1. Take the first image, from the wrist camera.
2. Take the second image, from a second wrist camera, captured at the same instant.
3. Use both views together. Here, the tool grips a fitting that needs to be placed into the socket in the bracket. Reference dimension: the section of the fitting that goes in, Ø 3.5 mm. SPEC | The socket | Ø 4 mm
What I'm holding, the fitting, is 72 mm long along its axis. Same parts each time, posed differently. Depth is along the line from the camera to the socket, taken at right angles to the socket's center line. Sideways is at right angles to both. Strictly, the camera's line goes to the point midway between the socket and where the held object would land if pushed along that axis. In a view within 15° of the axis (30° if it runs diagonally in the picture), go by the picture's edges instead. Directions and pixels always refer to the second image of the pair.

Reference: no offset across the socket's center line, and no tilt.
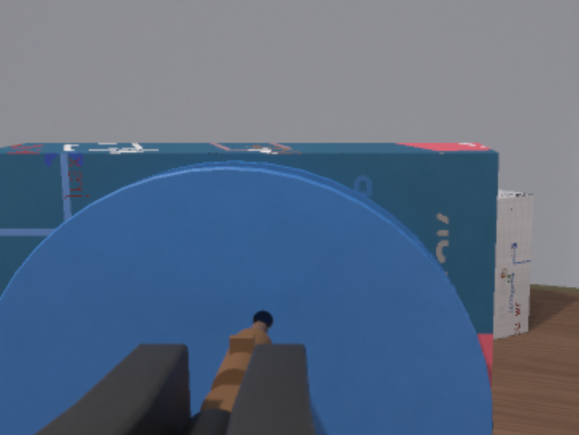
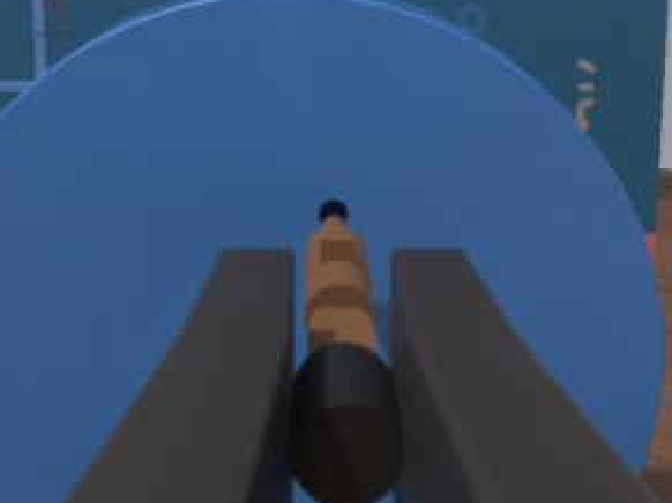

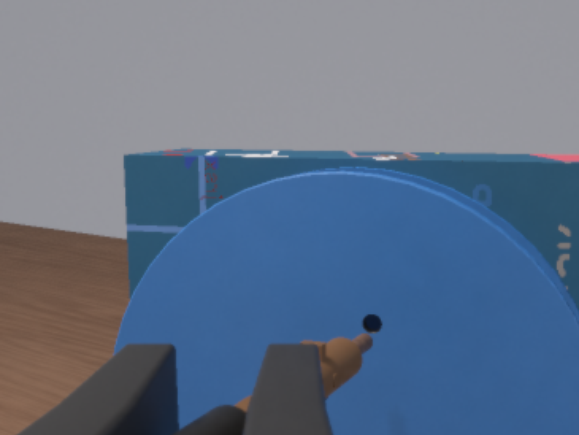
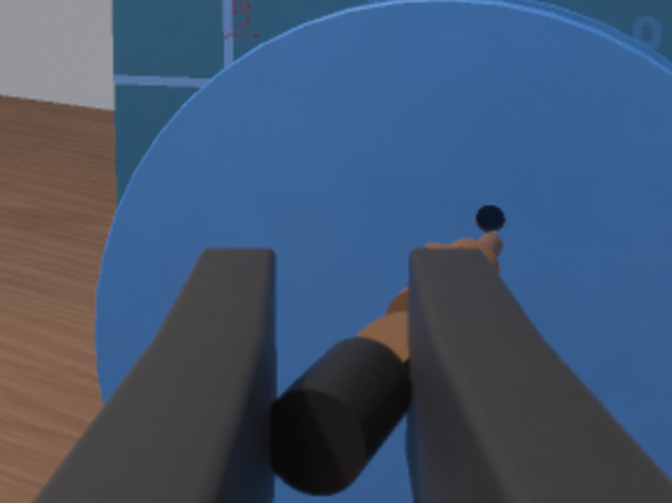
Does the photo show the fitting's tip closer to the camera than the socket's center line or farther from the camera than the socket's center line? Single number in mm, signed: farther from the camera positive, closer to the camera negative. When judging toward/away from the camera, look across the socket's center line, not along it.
0.1
